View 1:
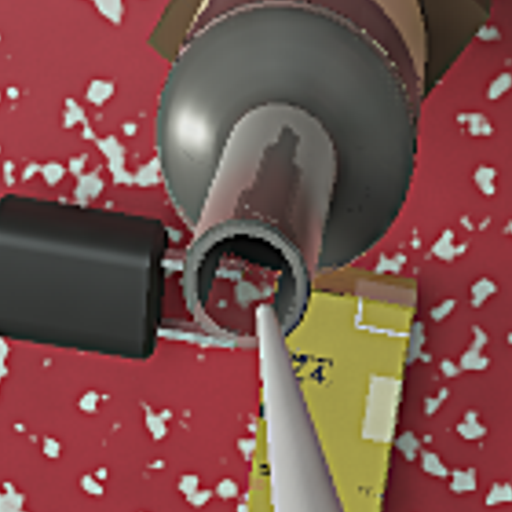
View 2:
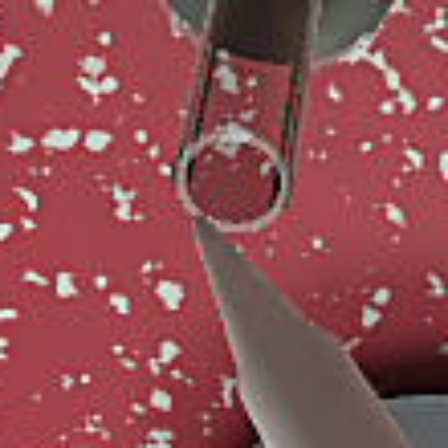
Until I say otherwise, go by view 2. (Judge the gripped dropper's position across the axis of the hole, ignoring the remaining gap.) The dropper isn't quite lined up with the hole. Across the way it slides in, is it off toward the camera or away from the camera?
toward
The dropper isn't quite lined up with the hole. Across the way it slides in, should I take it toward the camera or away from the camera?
away
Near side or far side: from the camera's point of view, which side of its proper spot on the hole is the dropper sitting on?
Near side
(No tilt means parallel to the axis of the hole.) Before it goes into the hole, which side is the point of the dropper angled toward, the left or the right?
It's angled toward the left.
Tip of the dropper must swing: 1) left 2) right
2
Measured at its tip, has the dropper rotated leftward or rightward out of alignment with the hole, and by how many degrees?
Leftward, 13°
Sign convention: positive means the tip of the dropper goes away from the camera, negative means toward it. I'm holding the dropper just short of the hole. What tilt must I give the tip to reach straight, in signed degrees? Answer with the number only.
-17
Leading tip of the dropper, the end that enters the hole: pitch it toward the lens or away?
Toward the lens
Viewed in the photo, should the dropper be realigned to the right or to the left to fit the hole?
Right
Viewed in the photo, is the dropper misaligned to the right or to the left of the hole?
Left
